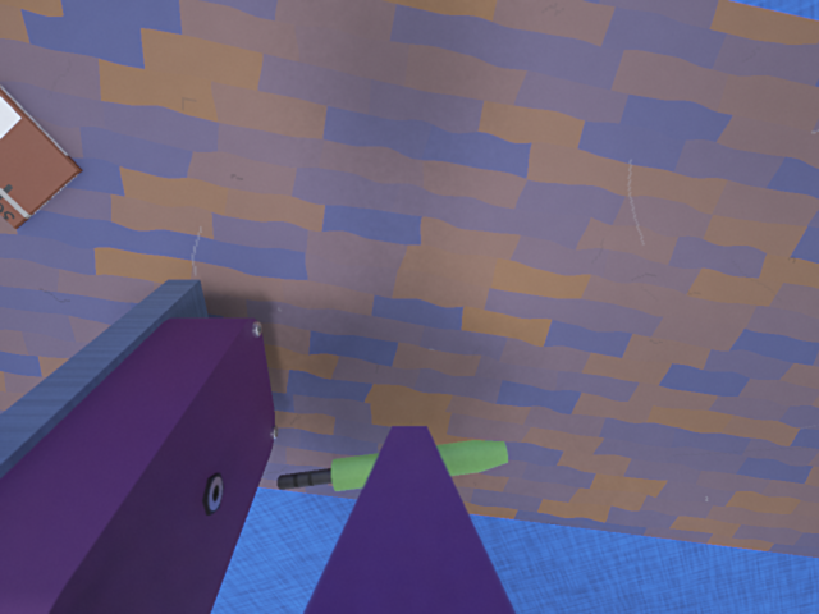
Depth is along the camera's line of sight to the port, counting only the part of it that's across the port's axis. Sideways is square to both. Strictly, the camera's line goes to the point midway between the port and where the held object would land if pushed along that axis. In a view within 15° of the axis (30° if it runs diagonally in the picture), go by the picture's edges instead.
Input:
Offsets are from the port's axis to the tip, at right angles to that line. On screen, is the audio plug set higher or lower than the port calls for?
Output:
higher
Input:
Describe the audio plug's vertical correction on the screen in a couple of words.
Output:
Move it down
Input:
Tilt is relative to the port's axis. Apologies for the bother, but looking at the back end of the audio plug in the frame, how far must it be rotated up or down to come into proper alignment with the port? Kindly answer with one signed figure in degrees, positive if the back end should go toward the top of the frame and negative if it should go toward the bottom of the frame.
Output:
-7°
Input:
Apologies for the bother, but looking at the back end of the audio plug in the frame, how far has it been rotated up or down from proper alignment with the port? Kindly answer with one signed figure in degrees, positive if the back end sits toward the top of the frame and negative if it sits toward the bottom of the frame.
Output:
+7°
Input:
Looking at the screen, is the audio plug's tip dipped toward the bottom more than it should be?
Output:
Yes
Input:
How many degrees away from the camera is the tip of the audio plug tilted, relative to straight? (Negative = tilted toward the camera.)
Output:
5°
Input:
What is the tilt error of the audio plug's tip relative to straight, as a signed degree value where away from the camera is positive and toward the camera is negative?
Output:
+5°
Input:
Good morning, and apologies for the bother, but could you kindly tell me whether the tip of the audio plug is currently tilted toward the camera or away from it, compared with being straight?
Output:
Away
